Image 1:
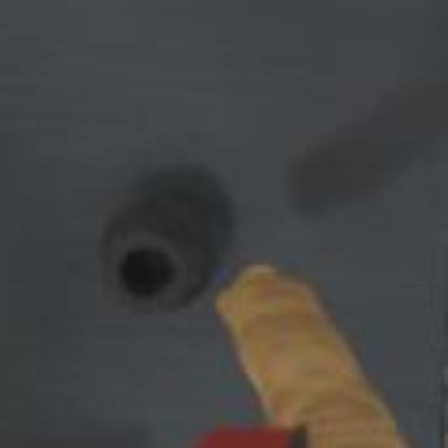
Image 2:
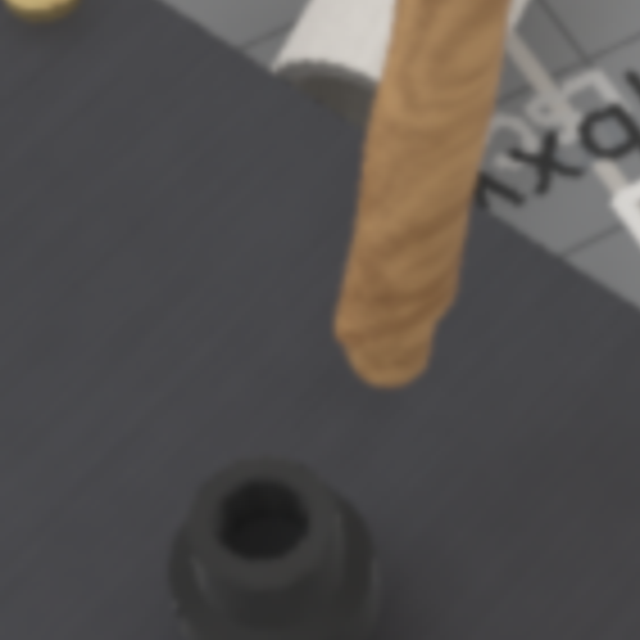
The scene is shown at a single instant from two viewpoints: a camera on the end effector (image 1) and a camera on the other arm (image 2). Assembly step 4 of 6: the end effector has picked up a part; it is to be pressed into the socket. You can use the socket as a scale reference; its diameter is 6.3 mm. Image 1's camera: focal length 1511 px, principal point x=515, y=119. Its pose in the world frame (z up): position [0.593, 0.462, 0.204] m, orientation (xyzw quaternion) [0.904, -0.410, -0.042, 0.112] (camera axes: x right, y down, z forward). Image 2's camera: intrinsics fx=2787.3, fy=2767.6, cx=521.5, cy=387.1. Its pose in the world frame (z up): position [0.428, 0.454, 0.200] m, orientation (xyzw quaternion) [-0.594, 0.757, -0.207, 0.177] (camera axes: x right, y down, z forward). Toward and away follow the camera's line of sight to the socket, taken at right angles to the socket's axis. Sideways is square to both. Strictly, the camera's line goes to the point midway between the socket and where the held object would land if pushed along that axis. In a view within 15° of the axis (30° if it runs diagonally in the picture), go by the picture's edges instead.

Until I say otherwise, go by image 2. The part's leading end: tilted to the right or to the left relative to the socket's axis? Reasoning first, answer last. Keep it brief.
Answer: Leading end at x=385, y=363
20 mm back along its center line: x=428, y=138
If it were straight, that would be at x=364, y=195
The difference has a component of 73.7 px to the right
At about 15.84 px/mm, that's 73.7 / 15.84 = 4.7 mm
Its back end leans asin(4.7 / 20) = 14° that way, so its leading end points to the left
=> Left
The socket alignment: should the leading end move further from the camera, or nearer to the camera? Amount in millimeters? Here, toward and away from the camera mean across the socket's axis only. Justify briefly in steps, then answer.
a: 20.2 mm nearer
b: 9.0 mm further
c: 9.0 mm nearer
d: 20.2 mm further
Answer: Image 2: leading end at x=385, y=363, socket at x=262, y=519
Image 1: leading end at x=258, y=285, socket at x=146, y=273
Let g be the gap along the axis, d the offset away from image 2's camera, and s the offset to the right in image 2
s ≈ 9.9 mm
In image 2 it looks 8.7 mm out along the axis: 0.49 g + 0.87 d - 0.05 s = 8.7
In image 1 it looks -5.5 mm out along the axis: 0.39 g - 0.9 d + 0.16 s = -5.5
Solving: g = 2.7 mm, d = 9.0 mm
=> c
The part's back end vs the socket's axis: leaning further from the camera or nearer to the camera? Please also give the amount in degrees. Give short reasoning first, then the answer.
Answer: Leading end at x=385, y=363
20 mm back along its center line: x=428, y=138
If it were straight, that would be at x=364, y=195
The difference has a component of 55.8 px further from the camera
At about 12.75 px/mm, that's 55.8 / 12.75 = 4.4 mm
Its back end leans asin(4.4 / 20) = 13° that way, so its leading end points nearer to the camera
=> Further, 13°
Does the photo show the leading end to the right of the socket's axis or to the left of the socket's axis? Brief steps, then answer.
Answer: Leading end at x=385, y=363, socket at x=262, y=519
Gap along the axis ≈ 2.6 mm
Pushed straight in, it lands at x=387, y=384
Its miss has a component of 145.6 px to the right
Scale that way ≈ 14.65 px/mm
Offset = 145.6 / 14.65 = 9.9 mm
=> Right
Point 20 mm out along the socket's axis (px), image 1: x=103, y=337
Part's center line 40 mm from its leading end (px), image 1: x=335, y=429
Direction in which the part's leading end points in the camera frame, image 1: [-0.33, -0.23, 0.91]
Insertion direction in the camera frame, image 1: [-0.01, -0.24, 0.97]
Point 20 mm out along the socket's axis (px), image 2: x=229, y=362
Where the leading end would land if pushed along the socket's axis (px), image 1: x=261, y=277
